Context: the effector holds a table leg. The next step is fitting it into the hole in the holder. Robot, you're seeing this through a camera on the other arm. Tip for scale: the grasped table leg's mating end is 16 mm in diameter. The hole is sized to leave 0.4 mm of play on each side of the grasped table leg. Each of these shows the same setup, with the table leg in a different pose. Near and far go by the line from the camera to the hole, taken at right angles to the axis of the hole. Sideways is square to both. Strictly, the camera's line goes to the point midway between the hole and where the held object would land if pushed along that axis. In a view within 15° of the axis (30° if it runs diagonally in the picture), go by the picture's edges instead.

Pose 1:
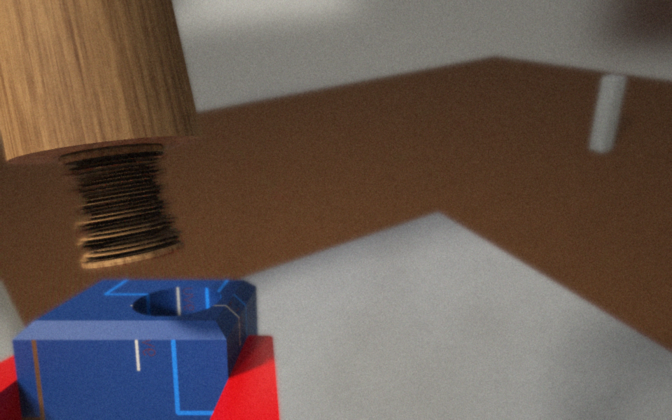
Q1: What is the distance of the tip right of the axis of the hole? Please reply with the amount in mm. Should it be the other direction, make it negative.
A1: -6.5

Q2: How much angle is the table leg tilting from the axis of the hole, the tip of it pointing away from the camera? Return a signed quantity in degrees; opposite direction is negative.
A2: -6
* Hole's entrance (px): (178, 300)
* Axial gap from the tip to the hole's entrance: 13.1 mm

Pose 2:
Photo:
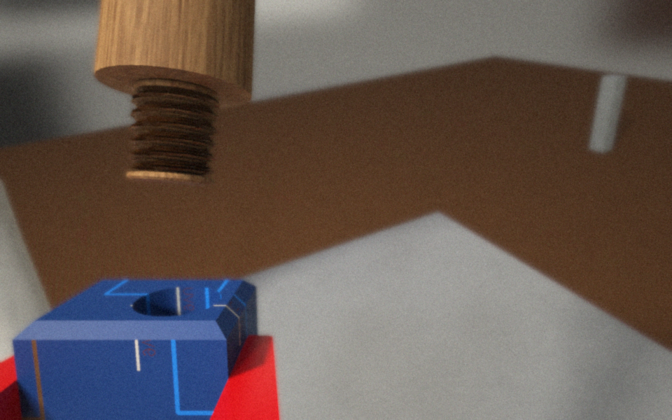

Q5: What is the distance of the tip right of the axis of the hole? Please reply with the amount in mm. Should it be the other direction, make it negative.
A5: 0.1

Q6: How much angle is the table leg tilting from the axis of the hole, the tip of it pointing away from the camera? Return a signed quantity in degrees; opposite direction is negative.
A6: -8
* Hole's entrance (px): (178, 300)
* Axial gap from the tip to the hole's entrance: 24.0 mm

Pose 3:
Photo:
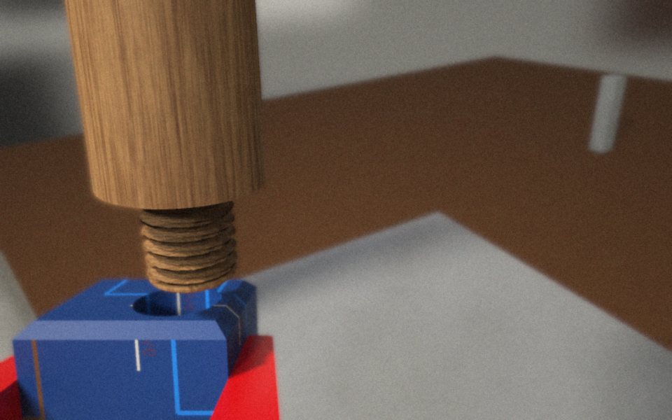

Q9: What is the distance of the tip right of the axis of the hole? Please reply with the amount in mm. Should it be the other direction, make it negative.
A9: 3.2

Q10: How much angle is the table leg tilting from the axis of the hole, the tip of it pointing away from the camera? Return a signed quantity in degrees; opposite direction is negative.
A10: 11
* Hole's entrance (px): (178, 300)
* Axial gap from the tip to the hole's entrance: 8.0 mm

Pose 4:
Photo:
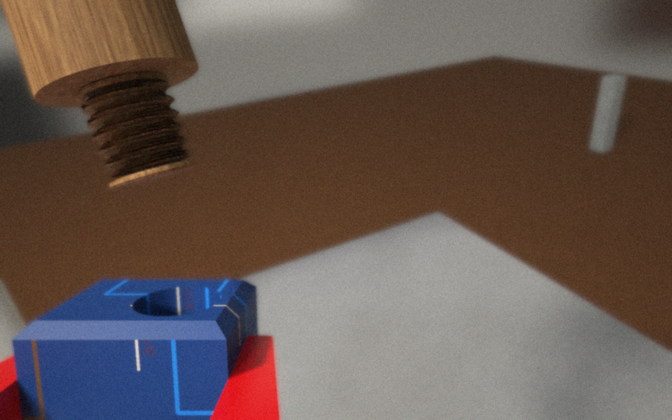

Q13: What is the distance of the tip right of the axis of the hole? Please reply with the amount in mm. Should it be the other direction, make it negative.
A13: -2.7

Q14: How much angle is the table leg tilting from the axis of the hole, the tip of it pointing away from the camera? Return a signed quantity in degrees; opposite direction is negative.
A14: -7
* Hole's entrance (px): (178, 300)
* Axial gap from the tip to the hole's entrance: 24.9 mm

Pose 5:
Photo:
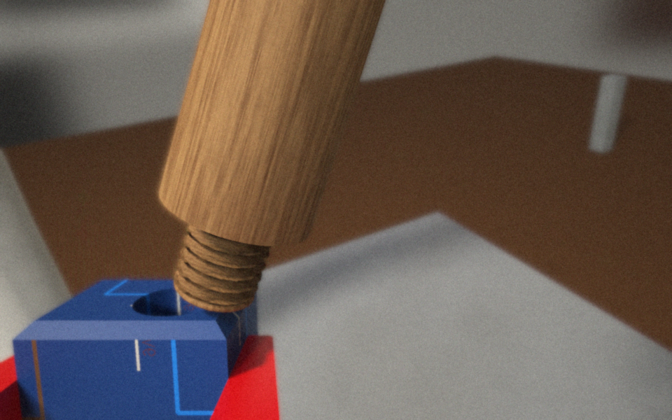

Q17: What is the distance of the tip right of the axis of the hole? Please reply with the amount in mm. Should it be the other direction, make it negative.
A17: 6.9

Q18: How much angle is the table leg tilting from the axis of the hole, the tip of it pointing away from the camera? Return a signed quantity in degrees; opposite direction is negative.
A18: 15
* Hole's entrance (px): (178, 300)
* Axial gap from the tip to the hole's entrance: 3.4 mm

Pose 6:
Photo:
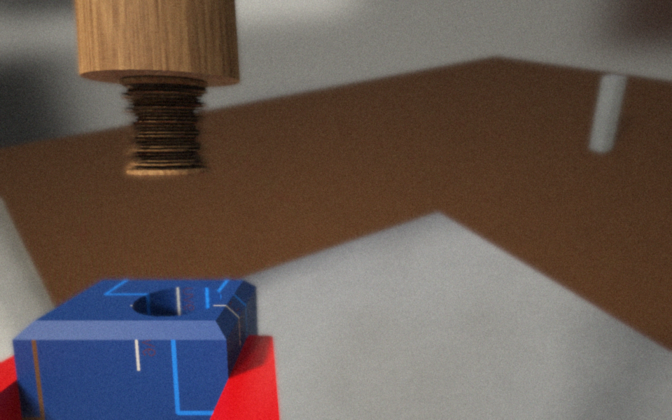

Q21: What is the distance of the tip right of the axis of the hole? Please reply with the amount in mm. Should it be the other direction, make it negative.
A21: 0.0

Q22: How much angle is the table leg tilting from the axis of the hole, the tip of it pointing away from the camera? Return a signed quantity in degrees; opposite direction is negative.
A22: 0
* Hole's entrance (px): (178, 300)
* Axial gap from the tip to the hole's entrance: 25.3 mm

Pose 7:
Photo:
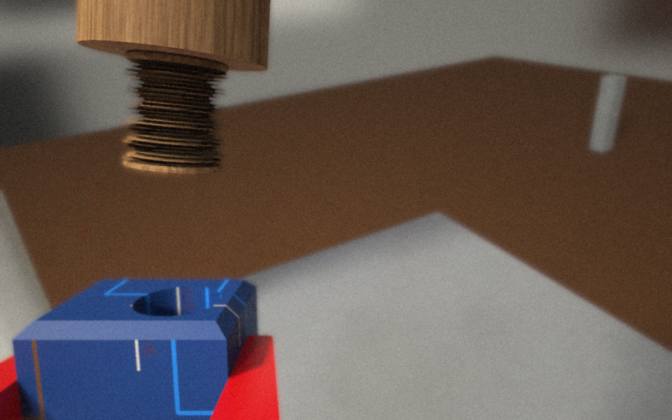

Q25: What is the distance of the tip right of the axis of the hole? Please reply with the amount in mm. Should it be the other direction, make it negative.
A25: 0.8

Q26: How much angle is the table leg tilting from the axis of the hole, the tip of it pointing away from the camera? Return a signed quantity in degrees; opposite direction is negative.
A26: 4
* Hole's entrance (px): (178, 300)
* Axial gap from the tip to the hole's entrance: 27.2 mm

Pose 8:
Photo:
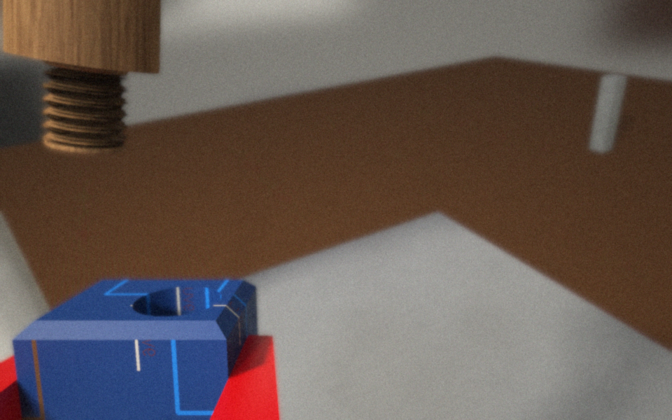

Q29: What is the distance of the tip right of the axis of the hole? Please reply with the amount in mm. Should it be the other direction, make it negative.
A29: -14.9

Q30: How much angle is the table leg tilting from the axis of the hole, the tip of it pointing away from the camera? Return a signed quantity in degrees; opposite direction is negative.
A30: 10
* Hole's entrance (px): (178, 300)
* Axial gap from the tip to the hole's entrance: 30.2 mm
